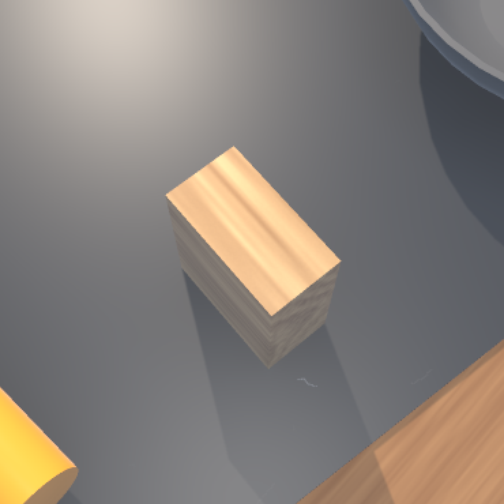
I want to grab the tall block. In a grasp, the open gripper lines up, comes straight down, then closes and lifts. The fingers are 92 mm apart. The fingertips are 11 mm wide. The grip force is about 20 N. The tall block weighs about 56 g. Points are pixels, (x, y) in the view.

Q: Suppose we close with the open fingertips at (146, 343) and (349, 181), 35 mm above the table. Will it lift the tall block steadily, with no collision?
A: Yes.
